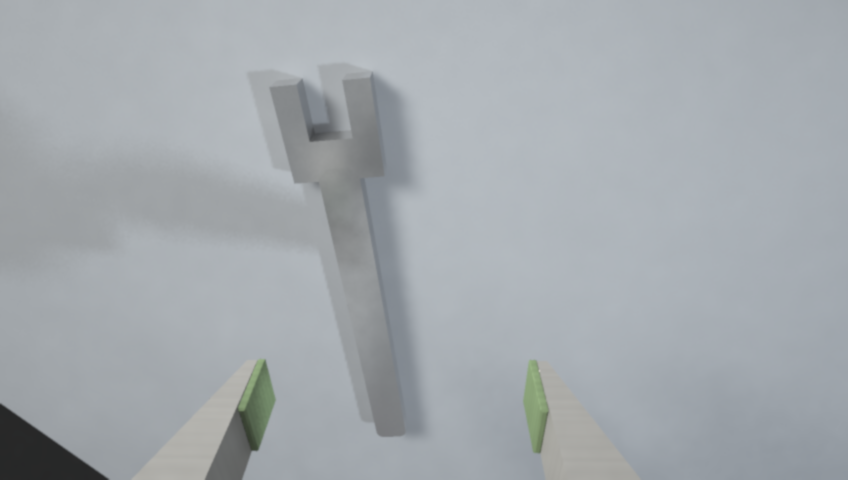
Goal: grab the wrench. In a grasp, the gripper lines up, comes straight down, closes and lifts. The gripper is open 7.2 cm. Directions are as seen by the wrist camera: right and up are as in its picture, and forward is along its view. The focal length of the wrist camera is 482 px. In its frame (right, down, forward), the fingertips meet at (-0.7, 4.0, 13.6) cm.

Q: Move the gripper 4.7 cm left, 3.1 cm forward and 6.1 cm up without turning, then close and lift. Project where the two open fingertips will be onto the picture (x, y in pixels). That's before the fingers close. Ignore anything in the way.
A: (166, 177) and (371, 176)

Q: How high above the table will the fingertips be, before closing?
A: 0.2 cm

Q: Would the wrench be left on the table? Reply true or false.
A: true

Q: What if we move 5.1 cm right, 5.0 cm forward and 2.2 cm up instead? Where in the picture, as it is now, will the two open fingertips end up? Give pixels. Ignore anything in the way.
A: (444, 284) and (631, 284)

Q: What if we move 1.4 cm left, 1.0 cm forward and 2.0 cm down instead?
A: (233, 435) and (470, 437)

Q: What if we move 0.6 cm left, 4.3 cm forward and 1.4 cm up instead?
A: (292, 307) and (485, 307)

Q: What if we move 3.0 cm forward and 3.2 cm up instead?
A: (298, 261) and (507, 261)

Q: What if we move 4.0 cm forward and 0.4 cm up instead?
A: (305, 335) and (502, 336)
